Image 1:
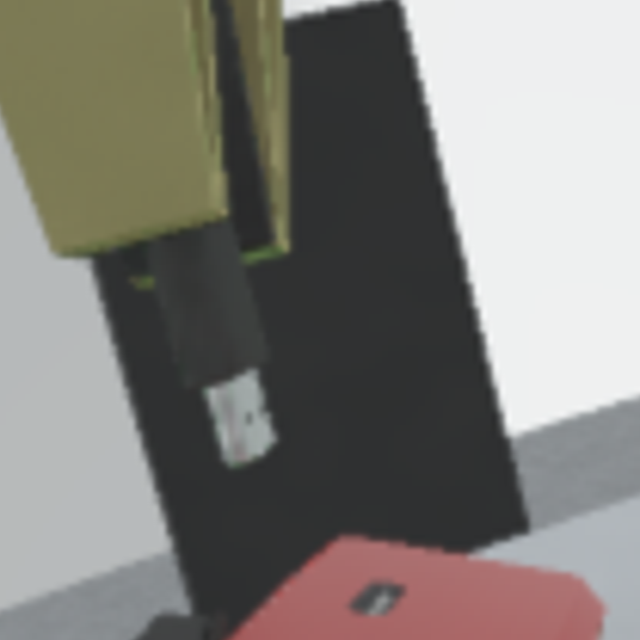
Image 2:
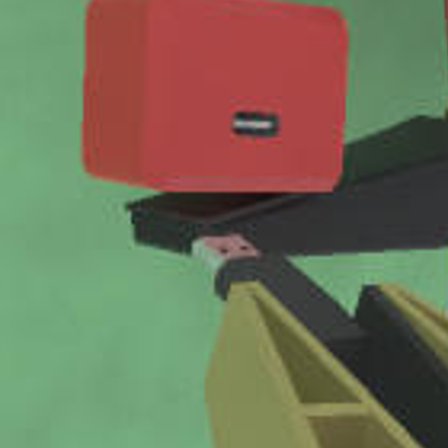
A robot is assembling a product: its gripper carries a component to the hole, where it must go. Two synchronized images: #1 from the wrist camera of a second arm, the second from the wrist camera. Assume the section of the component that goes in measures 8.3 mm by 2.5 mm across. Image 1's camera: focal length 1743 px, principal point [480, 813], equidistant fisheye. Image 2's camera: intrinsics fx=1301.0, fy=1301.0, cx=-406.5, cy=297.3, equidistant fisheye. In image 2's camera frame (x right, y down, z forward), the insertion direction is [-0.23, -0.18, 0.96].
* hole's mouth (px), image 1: [378, 597]
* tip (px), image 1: [251, 454]
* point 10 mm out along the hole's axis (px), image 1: [391, 472]
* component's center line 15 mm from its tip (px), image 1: [202, 283]
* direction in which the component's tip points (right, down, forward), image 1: [0.24, 0.90, 0.36]
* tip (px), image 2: [215, 244]
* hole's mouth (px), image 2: [256, 124]
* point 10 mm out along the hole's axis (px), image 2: [308, 130]
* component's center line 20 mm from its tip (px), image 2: [315, 332]
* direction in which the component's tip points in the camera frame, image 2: [-0.23, -0.52, 0.82]
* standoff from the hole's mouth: 6.8 mm
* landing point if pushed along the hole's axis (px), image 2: [181, 236]
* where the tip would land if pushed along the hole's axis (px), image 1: [245, 532]
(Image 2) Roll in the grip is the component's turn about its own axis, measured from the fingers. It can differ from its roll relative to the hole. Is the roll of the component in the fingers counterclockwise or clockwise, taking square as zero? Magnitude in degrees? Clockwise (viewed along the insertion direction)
clockwise, 3.5°
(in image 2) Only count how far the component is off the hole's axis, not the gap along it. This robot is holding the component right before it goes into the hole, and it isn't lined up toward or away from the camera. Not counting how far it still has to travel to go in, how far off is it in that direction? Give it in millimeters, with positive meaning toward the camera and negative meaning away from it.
+10.2 mm
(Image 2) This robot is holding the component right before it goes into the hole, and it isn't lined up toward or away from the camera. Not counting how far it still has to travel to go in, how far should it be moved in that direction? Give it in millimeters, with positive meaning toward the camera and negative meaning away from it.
-10.2 mm
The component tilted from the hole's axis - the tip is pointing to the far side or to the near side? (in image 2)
near side
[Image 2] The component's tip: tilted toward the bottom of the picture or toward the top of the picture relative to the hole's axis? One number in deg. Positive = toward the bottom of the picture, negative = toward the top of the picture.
-20.8
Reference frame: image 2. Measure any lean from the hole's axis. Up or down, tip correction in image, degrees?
Down 20.8°
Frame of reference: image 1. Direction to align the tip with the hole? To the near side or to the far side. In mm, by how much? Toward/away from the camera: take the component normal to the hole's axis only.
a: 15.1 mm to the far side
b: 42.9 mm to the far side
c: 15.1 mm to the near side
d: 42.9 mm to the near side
c
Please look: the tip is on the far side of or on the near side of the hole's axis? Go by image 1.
far side
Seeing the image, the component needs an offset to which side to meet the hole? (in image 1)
The right
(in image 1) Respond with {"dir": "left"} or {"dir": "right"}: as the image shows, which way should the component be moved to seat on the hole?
{"dir": "right"}
